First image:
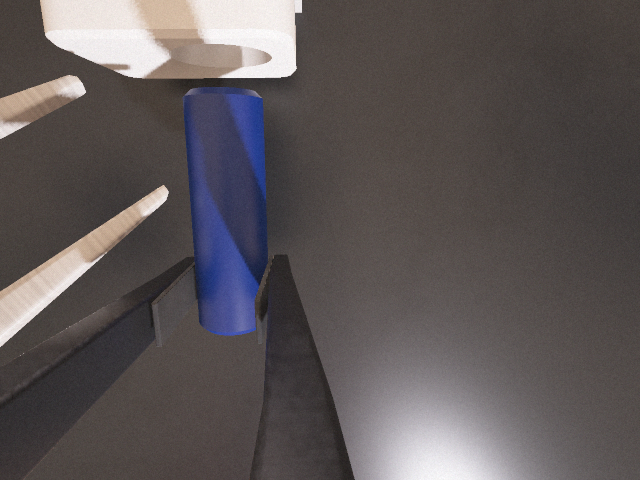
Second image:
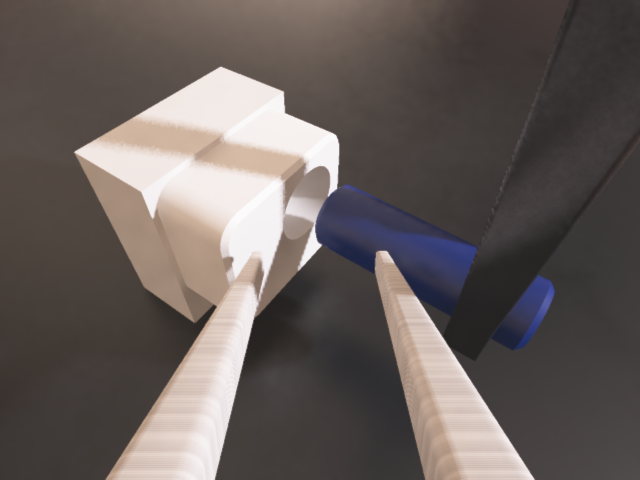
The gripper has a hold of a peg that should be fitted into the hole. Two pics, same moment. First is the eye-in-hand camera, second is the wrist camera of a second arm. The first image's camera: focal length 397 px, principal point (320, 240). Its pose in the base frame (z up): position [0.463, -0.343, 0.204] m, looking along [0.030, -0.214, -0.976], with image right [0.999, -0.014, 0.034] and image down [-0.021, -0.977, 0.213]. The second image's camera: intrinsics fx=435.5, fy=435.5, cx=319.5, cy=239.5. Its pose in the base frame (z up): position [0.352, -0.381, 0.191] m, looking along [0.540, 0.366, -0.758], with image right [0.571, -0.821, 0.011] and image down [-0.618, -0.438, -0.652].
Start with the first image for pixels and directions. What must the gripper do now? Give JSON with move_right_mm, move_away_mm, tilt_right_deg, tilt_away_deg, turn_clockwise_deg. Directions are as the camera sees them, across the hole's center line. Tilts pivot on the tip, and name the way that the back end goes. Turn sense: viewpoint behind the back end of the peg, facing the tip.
{"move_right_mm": 0.2, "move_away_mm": 1.0, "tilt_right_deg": 1, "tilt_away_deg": 0, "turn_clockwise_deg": 0}
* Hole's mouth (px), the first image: (221, 57)
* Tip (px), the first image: (223, 91)
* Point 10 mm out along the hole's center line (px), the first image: (224, 94)
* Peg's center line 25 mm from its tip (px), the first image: (227, 180)
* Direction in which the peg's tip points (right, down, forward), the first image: [0.00, -0.98, -0.22]
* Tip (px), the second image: (330, 212)
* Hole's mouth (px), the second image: (308, 203)
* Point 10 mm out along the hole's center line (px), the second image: (332, 215)
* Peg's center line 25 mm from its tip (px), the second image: (395, 246)
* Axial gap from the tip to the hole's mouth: 9 mm
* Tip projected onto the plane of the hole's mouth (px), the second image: (308, 201)
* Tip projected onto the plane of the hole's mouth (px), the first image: (221, 56)
